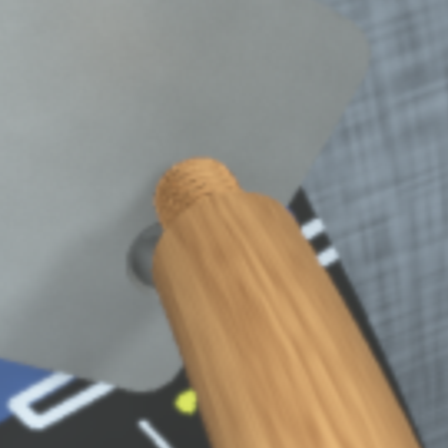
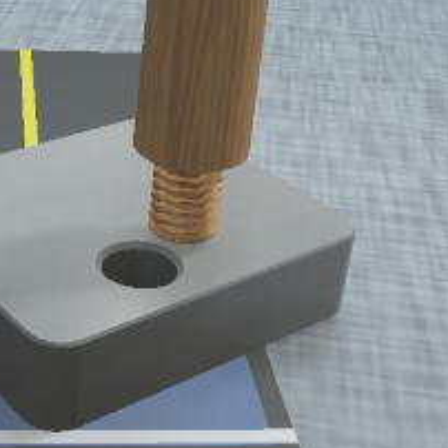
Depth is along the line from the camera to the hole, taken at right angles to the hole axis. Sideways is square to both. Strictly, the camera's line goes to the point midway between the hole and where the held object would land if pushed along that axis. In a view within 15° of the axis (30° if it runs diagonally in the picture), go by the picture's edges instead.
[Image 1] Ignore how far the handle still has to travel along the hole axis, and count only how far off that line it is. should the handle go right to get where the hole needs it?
no

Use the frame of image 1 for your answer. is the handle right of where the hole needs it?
yes

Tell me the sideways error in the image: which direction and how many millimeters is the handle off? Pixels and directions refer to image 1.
Right, 8.8 mm

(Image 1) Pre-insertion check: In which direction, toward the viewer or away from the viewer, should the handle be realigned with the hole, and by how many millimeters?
Away from the viewer, 13.4 mm

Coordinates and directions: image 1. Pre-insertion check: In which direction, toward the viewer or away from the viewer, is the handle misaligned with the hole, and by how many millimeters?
Toward the viewer, 13.4 mm
